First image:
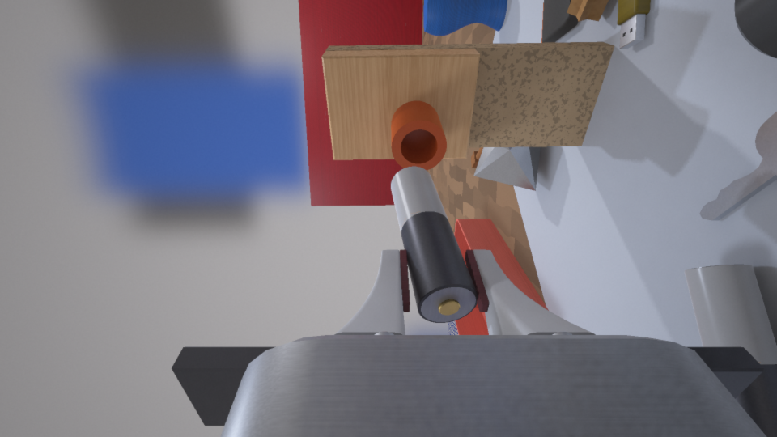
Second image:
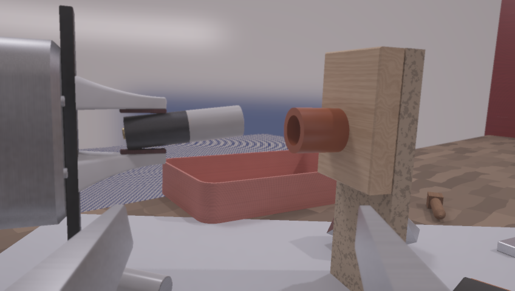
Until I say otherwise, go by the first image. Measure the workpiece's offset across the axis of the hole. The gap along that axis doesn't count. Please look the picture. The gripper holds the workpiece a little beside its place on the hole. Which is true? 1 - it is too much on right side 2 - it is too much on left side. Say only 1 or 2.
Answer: 2

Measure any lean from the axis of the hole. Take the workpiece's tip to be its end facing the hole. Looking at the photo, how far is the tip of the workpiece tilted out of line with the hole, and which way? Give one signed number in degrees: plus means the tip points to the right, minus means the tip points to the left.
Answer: -6°

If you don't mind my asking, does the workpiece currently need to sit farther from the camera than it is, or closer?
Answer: closer

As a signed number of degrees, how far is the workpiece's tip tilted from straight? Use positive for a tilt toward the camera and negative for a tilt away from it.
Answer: +5°

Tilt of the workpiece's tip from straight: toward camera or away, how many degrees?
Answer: Toward, 5°

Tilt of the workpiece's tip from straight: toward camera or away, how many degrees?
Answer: Toward, 5°
